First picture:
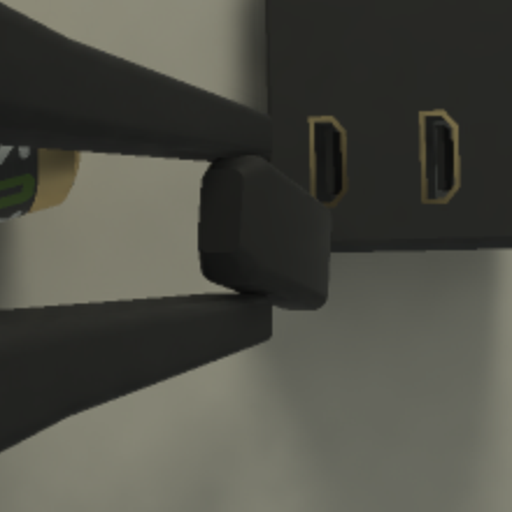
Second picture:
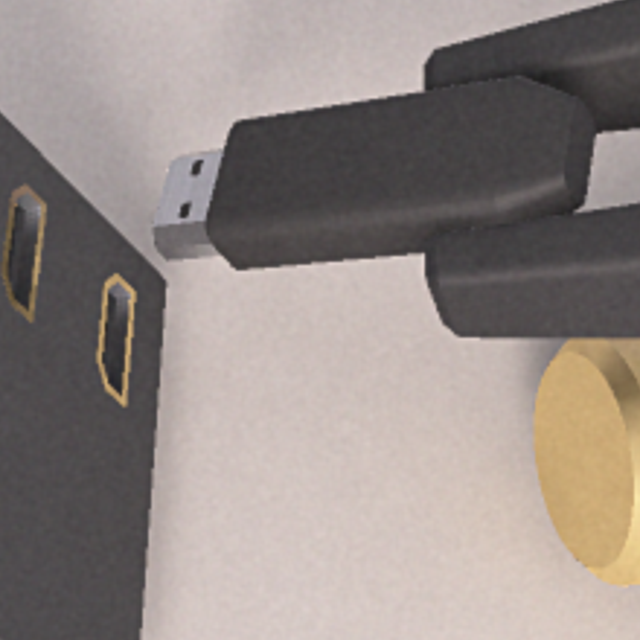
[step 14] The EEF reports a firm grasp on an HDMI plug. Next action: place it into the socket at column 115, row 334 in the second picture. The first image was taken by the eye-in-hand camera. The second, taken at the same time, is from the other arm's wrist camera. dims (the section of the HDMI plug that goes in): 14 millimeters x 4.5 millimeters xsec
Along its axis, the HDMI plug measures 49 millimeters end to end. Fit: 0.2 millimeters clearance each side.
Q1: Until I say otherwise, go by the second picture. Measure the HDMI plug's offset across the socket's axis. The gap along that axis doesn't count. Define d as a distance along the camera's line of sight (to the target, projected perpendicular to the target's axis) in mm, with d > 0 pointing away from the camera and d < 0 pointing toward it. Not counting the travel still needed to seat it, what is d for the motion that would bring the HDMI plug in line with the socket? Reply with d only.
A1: -12.1
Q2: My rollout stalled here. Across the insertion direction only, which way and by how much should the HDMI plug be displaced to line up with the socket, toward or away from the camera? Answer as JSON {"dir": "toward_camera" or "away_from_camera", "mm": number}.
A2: {"dir": "toward_camera", "mm": 12.1}
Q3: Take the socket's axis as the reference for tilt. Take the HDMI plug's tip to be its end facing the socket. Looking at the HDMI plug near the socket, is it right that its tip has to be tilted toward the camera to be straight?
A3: Yes
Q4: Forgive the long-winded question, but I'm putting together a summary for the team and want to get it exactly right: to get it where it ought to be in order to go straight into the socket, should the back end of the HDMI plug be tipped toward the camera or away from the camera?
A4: Away
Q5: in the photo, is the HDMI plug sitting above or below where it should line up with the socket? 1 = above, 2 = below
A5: 1
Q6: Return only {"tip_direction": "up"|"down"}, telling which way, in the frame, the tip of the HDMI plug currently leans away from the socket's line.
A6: {"tip_direction": "up"}
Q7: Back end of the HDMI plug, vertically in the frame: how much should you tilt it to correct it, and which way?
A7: 8°, up
